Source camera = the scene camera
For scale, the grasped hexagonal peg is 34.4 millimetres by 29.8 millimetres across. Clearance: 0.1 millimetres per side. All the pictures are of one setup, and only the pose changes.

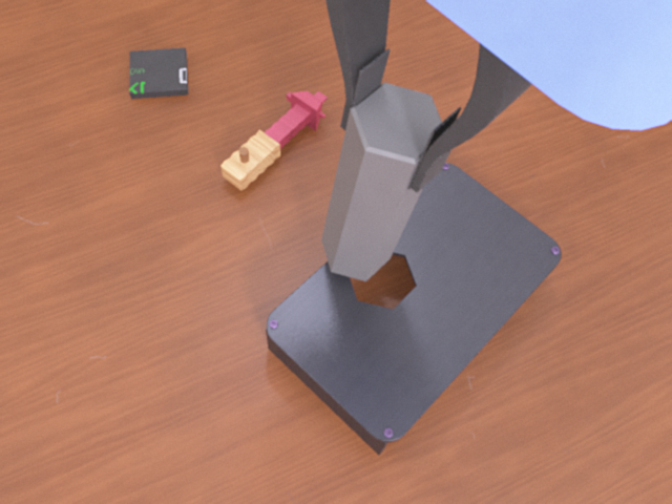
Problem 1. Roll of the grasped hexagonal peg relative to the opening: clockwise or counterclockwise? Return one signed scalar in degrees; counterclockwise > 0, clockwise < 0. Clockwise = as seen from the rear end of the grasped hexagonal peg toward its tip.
0
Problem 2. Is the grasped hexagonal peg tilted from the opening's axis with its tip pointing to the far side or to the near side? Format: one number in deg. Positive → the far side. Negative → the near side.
2
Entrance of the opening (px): (381,277)
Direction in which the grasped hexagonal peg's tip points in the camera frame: [-0.11, 0.41, 0.91]

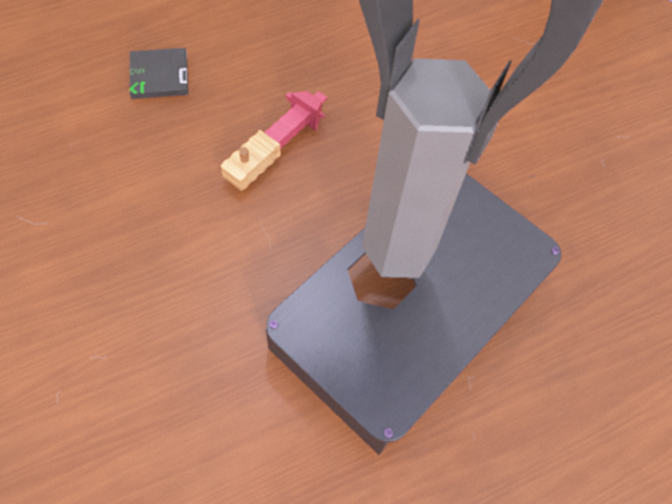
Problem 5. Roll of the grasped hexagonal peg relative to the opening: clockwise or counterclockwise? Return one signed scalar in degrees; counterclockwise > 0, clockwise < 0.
13
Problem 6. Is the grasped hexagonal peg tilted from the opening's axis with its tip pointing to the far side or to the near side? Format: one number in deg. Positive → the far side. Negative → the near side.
0
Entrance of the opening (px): (381,277)
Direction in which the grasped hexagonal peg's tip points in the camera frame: [-0.04, 0.46, 0.89]

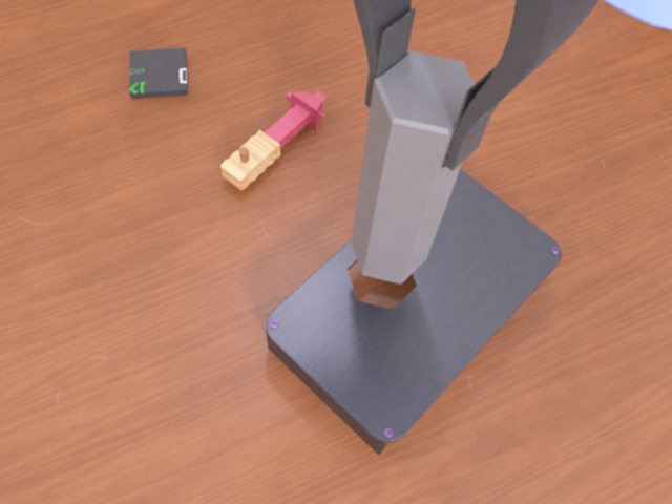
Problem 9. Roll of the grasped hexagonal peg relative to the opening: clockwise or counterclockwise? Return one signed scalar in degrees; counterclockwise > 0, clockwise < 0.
0
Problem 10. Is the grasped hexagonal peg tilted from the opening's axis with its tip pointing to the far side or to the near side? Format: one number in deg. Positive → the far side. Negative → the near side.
0
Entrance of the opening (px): (381,277)
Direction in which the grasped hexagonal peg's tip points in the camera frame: [-0.04, 0.46, 0.89]

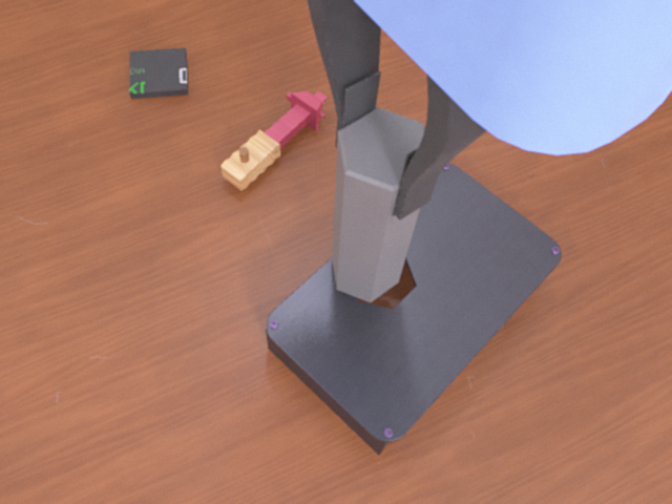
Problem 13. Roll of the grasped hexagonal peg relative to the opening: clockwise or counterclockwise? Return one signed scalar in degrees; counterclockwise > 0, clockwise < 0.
-9
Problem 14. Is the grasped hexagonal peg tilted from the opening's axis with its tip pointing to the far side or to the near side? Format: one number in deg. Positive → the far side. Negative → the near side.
3
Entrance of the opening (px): (381,277)
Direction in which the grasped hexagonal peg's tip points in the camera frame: [-0.02, 0.41, 0.91]

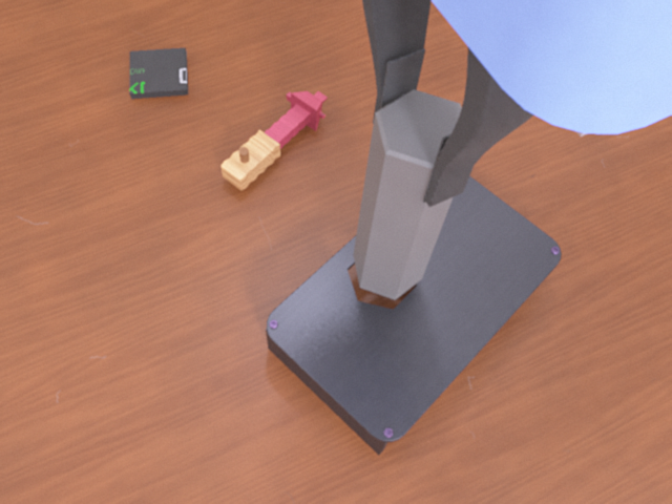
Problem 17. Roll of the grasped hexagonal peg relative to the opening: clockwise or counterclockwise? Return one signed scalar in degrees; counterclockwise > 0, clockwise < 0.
-7
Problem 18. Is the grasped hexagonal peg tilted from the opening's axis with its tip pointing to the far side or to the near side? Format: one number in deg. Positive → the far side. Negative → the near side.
0
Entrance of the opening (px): (381,277)
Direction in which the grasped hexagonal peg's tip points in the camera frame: [-0.04, 0.46, 0.89]

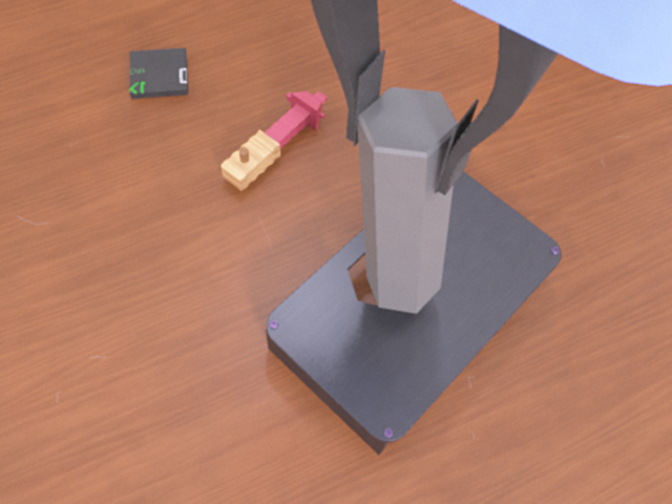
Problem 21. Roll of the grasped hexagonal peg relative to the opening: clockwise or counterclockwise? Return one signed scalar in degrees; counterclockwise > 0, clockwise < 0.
1
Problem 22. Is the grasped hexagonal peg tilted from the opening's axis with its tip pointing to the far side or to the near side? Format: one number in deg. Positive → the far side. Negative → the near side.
-3
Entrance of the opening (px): (381,277)
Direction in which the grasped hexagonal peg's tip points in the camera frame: [0.08, 0.54, 0.84]

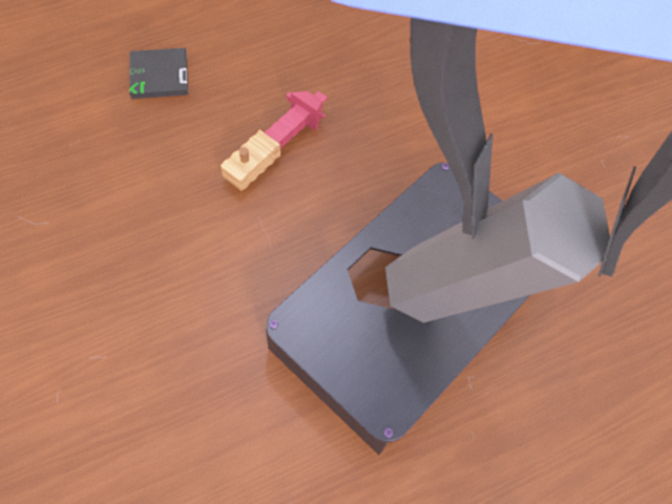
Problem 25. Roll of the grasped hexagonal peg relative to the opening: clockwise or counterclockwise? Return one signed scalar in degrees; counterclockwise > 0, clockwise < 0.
-7
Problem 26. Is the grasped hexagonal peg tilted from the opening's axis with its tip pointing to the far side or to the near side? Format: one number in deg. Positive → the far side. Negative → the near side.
9
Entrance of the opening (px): (381,277)
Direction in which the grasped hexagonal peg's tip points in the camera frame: [-0.32, 0.21, 0.93]

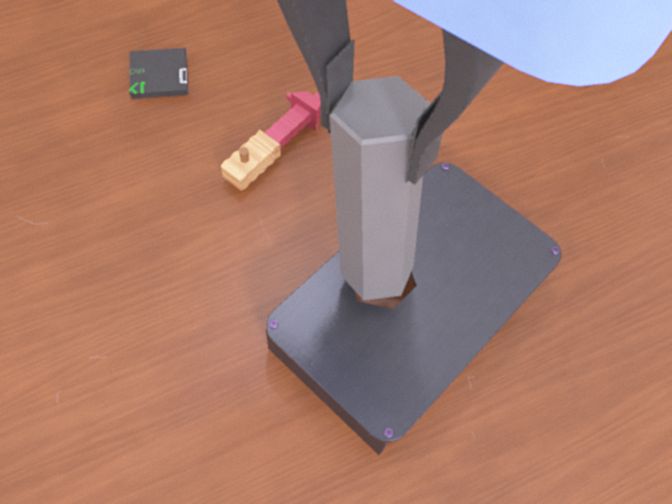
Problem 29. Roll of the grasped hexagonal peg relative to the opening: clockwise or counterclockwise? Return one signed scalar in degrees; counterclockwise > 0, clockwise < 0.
20
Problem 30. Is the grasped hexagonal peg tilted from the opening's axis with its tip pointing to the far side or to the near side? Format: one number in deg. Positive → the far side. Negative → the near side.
-4
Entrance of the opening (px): (381,277)
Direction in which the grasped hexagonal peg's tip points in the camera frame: [0.05, 0.54, 0.84]
